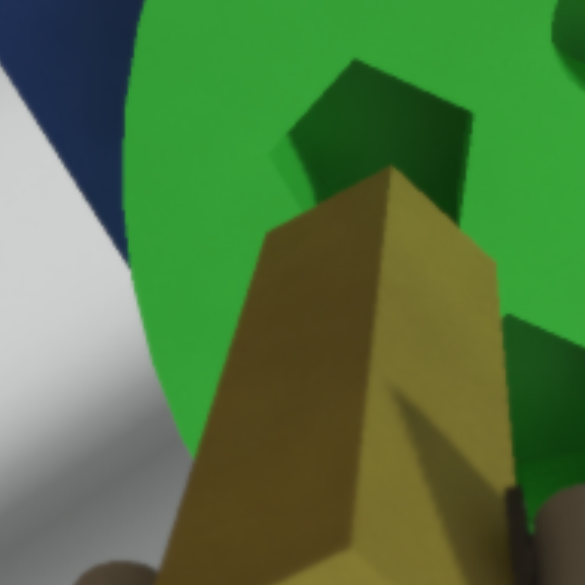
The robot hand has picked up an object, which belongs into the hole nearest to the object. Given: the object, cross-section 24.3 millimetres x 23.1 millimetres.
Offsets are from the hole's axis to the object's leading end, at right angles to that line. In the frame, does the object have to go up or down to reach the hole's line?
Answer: It has to go up in the frame.
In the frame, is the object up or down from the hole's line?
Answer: It's down from the line in the frame.
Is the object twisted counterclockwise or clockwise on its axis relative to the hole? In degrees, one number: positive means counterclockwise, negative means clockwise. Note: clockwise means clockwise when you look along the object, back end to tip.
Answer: -19
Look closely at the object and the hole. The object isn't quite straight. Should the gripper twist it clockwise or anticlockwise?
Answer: anticlockwise
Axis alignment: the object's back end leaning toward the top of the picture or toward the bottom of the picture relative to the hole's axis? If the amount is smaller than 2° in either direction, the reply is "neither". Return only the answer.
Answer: neither
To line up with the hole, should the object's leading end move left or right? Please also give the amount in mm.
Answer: 1 mm left
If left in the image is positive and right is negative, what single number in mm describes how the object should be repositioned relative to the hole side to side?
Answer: +1 mm
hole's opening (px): [377, 166]
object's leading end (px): [376, 283]
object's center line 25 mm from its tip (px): [367, 358]
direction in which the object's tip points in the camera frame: [0.04, -0.37, 0.93]
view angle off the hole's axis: 13°
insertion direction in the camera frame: [0.04, -0.37, 0.93]
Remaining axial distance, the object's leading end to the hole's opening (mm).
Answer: Hard to tell from nearly end-on: probably 33 to 59 mm. A side view would settle it.
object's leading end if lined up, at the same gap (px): [365, 254]
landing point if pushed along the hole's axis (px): [386, 191]
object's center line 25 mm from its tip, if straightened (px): [367, 358]
